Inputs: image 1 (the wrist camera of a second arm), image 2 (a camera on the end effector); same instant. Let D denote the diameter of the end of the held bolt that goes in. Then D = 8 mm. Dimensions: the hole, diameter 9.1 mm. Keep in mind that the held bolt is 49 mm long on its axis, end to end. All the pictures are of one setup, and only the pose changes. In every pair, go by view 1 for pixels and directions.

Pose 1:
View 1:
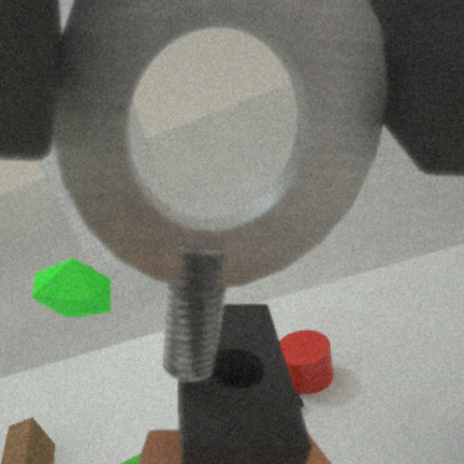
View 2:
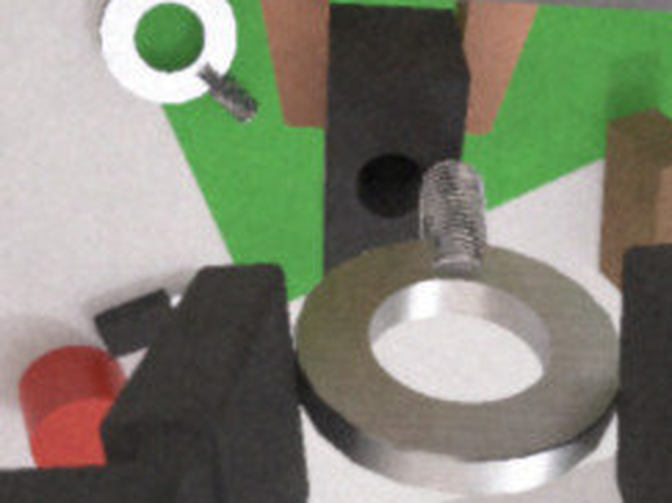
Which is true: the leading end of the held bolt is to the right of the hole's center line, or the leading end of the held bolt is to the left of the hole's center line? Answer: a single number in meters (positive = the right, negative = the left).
-0.0074

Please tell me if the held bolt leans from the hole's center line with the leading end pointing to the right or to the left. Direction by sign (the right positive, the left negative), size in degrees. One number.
-3

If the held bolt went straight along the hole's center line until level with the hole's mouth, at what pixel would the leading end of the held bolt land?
[187, 370]

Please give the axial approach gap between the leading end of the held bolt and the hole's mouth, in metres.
0.0008

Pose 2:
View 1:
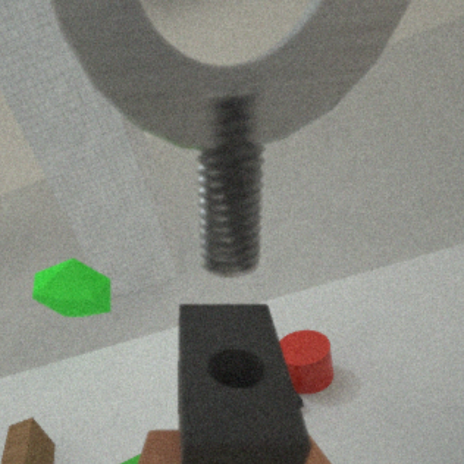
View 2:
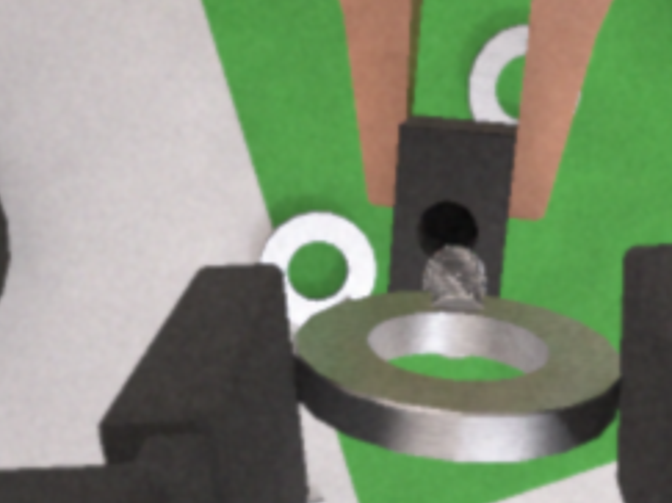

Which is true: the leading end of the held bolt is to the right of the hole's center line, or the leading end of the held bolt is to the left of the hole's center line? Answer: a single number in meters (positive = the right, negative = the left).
-0.0027

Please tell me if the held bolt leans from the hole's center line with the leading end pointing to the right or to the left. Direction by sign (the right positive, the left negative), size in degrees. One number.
+6

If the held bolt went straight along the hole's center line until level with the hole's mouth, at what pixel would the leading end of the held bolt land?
[220, 356]

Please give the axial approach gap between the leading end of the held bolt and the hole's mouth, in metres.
0.0163

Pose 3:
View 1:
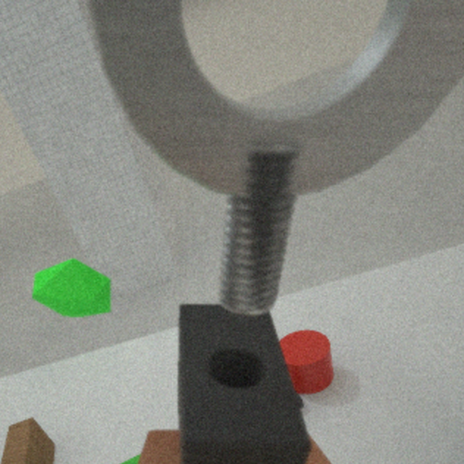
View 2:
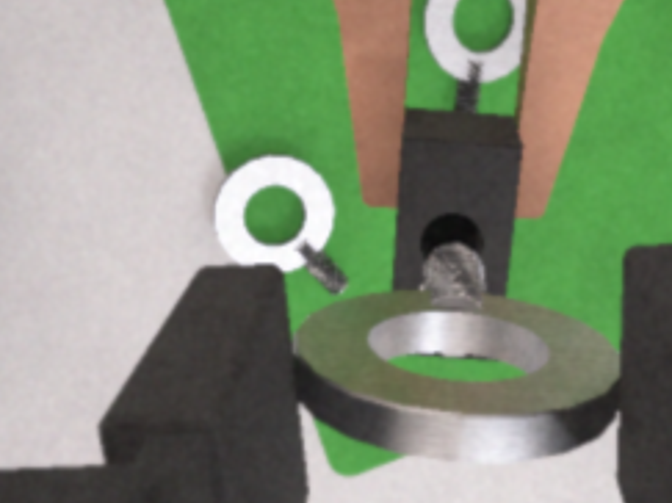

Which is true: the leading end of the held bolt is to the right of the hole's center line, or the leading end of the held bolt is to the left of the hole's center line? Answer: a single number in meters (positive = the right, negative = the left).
0.0000

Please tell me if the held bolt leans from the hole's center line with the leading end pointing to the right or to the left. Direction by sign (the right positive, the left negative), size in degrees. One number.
0

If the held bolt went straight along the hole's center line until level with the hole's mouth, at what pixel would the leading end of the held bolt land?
[236, 367]

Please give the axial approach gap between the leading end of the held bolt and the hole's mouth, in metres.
0.0126
